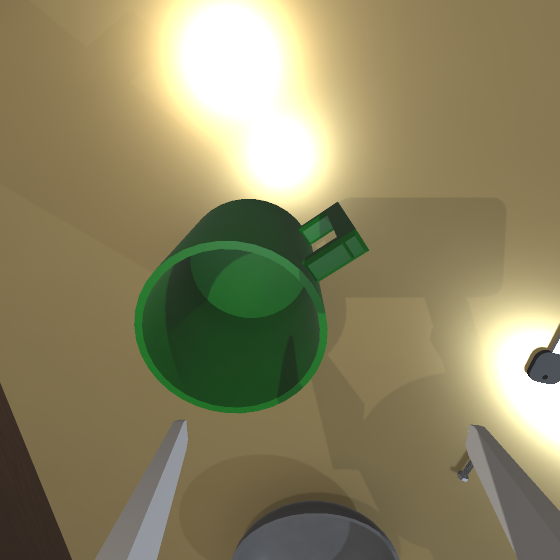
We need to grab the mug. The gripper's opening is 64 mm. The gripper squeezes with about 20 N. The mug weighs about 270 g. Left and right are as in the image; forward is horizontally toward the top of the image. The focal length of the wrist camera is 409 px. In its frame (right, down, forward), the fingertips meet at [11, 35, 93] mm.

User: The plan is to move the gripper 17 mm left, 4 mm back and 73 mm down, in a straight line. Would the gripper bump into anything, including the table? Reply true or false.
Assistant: false

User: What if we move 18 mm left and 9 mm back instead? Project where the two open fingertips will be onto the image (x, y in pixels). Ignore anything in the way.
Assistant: [113, 459] and [382, 464]
